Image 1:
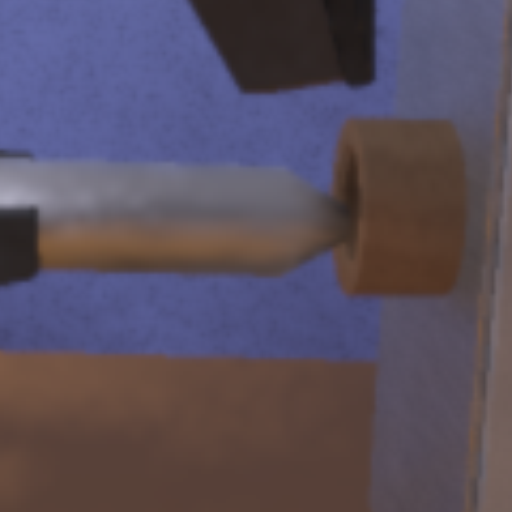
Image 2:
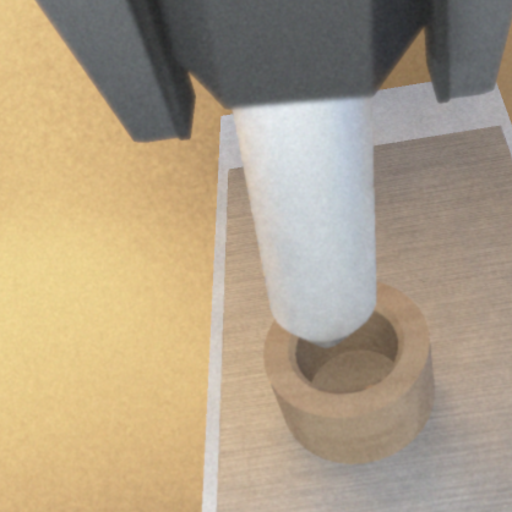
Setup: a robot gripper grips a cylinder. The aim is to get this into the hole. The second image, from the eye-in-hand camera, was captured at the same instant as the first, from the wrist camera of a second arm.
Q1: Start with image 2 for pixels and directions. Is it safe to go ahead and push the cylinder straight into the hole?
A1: Not yet. Tilt the cylinder's back end 5° left, pivoting on its leading end. Shift the cylinder 2.7 mm right and 2.5 mm closer to the camera. Then push it straight in.
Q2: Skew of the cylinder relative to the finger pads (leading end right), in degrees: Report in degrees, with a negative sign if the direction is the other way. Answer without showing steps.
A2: -4
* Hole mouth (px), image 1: (347, 206)
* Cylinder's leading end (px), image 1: (347, 224)
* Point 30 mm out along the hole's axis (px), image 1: (161, 205)
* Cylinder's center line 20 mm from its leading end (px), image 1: (222, 220)
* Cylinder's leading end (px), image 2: (327, 334)
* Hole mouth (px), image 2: (345, 343)
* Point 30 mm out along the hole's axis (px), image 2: (315, 222)
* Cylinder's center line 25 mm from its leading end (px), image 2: (316, 234)
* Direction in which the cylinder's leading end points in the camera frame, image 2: [0.04, 0.67, 0.74]
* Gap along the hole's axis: 0.4 mm
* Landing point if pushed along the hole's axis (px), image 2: (327, 335)
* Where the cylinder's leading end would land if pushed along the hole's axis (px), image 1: (349, 224)
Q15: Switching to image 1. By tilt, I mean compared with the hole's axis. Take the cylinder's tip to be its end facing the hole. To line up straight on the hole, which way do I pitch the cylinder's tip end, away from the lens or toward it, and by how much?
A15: Away from the lens, 5°
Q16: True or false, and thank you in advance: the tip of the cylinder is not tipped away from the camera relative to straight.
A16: True
